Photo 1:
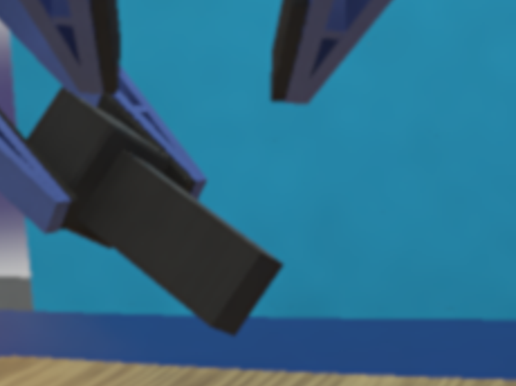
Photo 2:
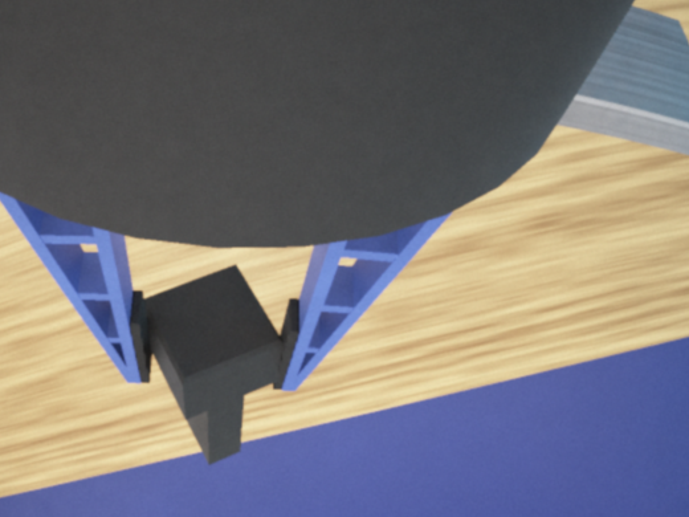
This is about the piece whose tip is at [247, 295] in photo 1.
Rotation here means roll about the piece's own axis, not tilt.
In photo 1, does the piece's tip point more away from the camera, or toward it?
toward

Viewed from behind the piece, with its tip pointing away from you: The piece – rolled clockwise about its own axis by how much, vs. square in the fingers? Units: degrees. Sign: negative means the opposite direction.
-27.5
